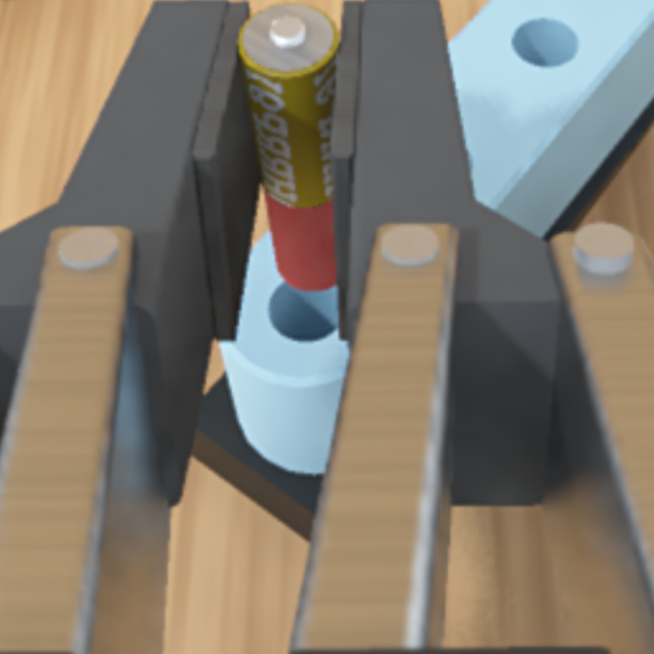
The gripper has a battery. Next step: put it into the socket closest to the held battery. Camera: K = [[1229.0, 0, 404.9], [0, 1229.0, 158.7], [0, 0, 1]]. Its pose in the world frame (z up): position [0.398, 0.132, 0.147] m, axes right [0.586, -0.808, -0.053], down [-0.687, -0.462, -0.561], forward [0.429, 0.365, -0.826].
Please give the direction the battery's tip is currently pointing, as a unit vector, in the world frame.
[-0.06, 0.02, -1.00]

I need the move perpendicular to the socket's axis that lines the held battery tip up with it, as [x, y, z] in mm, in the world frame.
[-1.1, 1.5, 0.1]

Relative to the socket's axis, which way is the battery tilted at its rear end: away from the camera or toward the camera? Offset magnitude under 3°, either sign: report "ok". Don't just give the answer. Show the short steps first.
If it were straight, the battery would be seen about 34° from end-on
It's seen about 32° from end-on
Its rear end leans 34 - 32 = 2° toward the camera, so its tip points away from the camera
=> ok

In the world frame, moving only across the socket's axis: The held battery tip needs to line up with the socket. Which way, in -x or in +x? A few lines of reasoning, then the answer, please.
Move right ≈ -1.8 mm, along [0.70, -0.71, -0.06]
Move away from the camera ≈ 0.3 mm, along [0.71, 0.70, -0.06]
x: -1.8 × 0.7 + 0.3 × 0.71 = -1.0 mm
=> -x

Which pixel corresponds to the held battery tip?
[315, 259]

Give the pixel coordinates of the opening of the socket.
[307, 307]

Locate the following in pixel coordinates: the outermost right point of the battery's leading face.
[352, 254]

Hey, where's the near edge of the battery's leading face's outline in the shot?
[319, 291]

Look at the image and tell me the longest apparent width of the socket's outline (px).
80 px

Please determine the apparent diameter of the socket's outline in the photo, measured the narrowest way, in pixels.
68 px

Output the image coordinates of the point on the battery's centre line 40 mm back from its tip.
[291, 61]

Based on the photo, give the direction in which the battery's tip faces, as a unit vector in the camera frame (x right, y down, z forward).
[0.00, 0.59, 0.80]

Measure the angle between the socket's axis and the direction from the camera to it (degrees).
31°

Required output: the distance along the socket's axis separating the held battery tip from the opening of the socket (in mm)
12.3 mm

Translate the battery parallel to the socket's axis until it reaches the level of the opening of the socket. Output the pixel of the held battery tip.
[320, 307]
